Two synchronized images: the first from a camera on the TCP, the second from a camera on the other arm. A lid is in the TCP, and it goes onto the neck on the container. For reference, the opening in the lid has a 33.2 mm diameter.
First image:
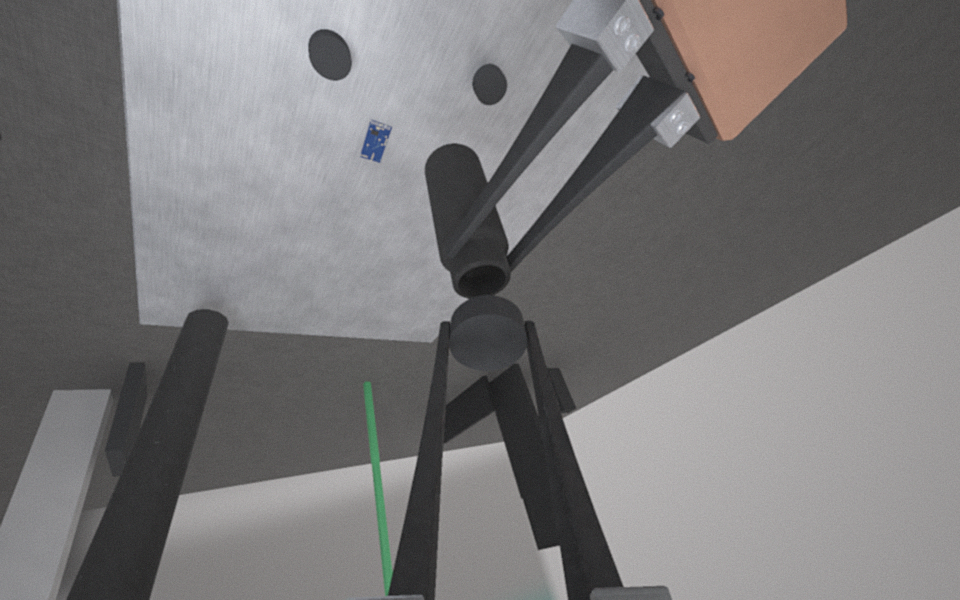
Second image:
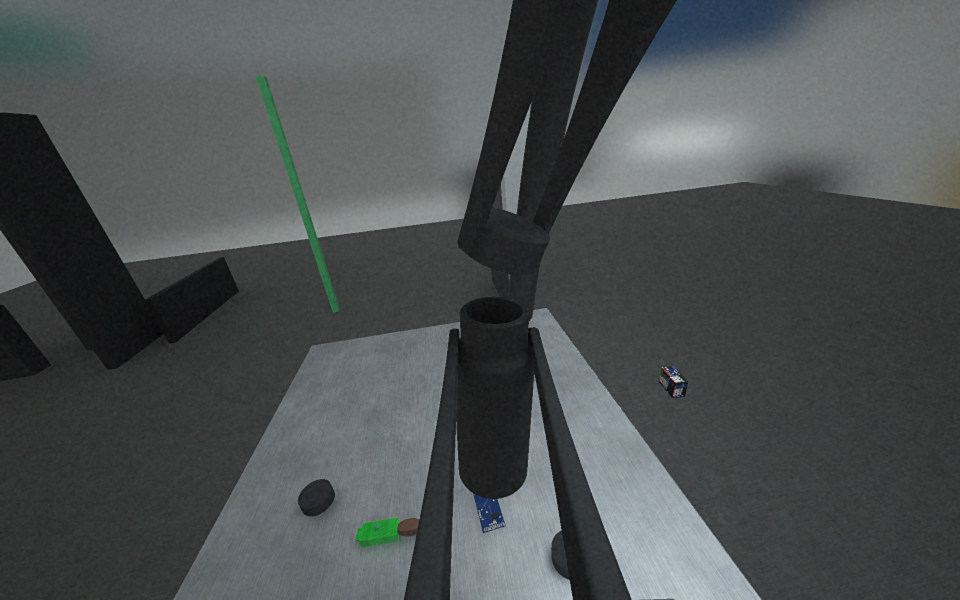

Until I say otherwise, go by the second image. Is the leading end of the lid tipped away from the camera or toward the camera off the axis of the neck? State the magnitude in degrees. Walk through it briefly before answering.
Leading end at (498, 253)
10 mm back along its center line: (505, 233)
If it were straight, that would be at (498, 231)
The difference has a component of 0.5 px toward the camera
At about 0.55 px/mm, that's 0.5 / 0.55 = 0.9 mm
Its back end leans asin(0.9 / 10) = 5° that way, so its leading end points away from the camera
Answer: away, 5 deg
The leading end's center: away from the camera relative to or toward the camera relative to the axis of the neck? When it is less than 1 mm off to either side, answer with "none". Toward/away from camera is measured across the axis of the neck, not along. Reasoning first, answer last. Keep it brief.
The second image: leading end at (498, 253), neck at (494, 310)
The first image: leading end at (486, 324), neck at (482, 281)
Let g be the gap along the axis, d the offset away from the second image's camera, and s the offset to the right in the second image
s ≈ 1.4 mm
In the second image it looks 25.1 mm out along the axis: 0.9 g + 0.44 d = 25.1
In the first image it looks -3.1 mm across the axis (right is positive): -0.82 d - 0.57 s = -3.1
Solving: g = 26.5 mm, d = 2.8 mm
Answer: away
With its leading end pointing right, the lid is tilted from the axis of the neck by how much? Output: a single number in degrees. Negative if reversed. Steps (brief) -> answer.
Leading end at (498, 253)
10 mm back along its center line: (505, 233)
If it were straight, that would be at (498, 231)
The difference has a component of 7.4 px right
At about 2.32 px/mm, that's 7.4 / 2.32 = 3.2 mm
Its back end leans asin(3.2 / 10) = 19° that way, so its leading end points left
Answer: -19
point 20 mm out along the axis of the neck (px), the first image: (489, 311)
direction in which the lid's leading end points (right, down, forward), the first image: [-0.04, -0.61, 0.79]
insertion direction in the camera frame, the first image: [-0.20, -0.80, 0.57]
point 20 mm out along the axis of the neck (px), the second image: (494, 270)
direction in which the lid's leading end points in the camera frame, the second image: [-0.31, 0.81, 0.49]
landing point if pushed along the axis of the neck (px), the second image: (497, 307)
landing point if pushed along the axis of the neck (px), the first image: (476, 283)
